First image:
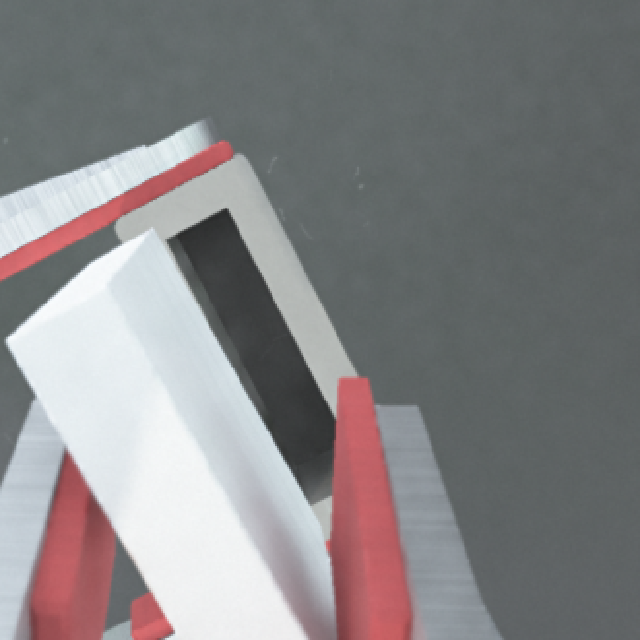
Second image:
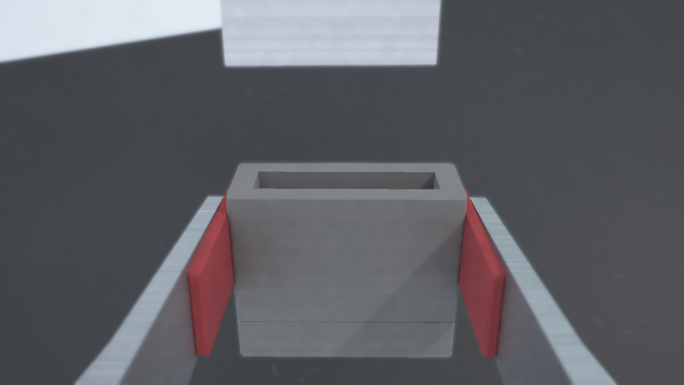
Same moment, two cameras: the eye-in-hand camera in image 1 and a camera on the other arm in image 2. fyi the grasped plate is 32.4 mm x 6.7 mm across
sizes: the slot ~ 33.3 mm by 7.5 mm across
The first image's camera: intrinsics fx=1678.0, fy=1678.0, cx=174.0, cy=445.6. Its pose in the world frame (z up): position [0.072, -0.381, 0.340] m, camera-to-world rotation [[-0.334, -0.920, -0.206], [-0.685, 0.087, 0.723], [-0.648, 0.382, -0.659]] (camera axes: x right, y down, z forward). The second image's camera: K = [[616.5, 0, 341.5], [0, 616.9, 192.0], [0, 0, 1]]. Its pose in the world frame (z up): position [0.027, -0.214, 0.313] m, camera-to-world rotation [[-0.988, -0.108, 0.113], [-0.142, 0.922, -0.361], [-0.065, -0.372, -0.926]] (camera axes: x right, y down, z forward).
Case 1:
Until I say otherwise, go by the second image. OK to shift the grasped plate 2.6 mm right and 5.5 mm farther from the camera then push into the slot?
Yes. It's already straight, so go ahead.
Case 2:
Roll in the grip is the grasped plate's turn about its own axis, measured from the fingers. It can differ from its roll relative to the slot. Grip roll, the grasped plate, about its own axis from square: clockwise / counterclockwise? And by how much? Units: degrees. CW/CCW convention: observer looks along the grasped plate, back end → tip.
counterclockwise, 30.6°
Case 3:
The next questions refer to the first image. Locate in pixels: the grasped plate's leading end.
(207,395)
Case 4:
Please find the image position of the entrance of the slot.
(266,360)
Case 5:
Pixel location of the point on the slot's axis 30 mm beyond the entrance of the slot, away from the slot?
(273,403)
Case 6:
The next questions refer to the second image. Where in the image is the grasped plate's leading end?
(330,60)
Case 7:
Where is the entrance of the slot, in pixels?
(346,180)
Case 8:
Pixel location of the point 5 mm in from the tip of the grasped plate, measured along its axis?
(330,28)
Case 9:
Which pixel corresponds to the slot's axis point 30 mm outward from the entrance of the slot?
(347,11)
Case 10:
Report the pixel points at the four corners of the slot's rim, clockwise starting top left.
(258,171), (434,172), (440,189), (252,188)
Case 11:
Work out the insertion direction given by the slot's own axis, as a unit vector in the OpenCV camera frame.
[0.00, 0.90, 0.44]
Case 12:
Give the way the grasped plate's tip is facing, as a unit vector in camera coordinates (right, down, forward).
[0.00, 0.90, 0.43]
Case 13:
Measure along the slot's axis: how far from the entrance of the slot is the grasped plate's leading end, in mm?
23.3 mm
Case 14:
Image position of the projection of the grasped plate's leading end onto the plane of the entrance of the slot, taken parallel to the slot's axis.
(331,193)
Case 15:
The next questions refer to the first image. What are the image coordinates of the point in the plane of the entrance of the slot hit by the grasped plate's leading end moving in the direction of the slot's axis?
(210,363)
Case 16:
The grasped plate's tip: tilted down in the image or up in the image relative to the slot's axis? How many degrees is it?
0.0°
